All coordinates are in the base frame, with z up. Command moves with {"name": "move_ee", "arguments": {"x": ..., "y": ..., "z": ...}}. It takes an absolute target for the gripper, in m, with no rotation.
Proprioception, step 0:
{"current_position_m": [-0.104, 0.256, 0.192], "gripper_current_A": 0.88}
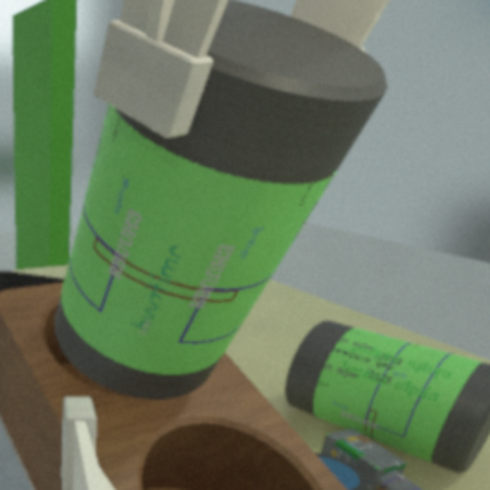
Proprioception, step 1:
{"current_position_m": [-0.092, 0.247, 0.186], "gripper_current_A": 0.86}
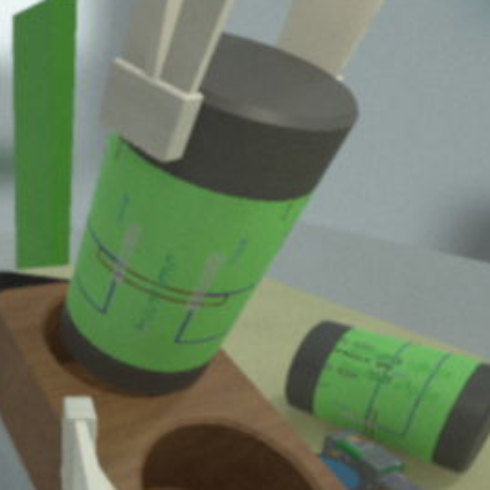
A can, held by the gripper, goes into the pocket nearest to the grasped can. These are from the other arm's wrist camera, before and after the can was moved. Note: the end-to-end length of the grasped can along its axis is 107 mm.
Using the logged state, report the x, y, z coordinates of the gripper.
[-0.092, 0.247, 0.186]
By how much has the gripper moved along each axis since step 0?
[0.012, -0.009, -0.006]
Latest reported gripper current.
0.86 A
